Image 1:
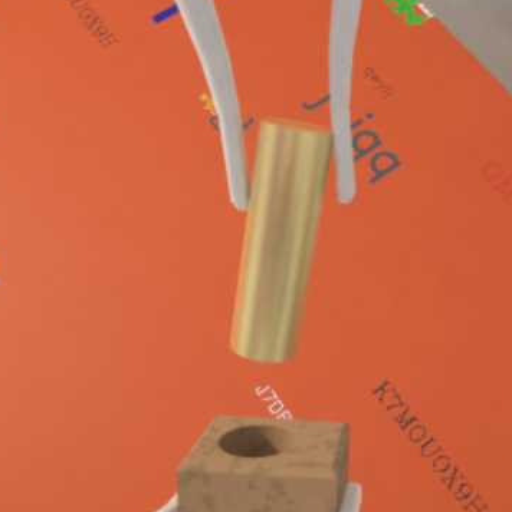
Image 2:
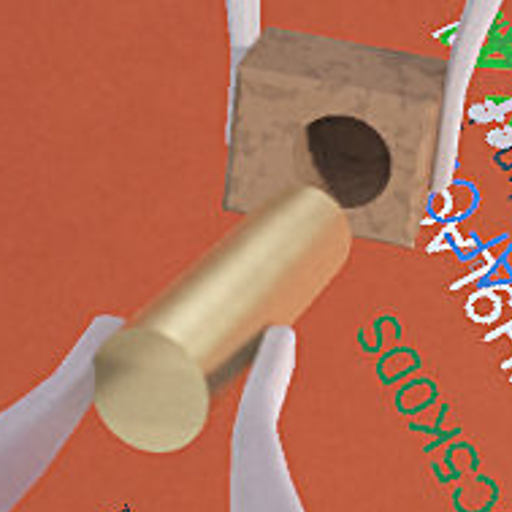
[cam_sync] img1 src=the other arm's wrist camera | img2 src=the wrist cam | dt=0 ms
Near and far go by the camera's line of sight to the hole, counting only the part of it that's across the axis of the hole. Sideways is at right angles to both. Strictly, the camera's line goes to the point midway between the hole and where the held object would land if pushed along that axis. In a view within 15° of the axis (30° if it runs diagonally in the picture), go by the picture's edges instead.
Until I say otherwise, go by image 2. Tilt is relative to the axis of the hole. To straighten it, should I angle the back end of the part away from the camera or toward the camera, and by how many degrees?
Away from the camera, 3 degrees
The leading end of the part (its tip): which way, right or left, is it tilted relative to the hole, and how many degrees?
Right, 10°
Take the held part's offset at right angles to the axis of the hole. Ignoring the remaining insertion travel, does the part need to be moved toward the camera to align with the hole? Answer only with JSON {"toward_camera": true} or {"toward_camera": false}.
{"toward_camera": true}
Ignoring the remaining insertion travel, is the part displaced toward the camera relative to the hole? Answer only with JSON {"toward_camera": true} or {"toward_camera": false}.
{"toward_camera": false}
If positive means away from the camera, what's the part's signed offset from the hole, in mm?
+2.0 mm
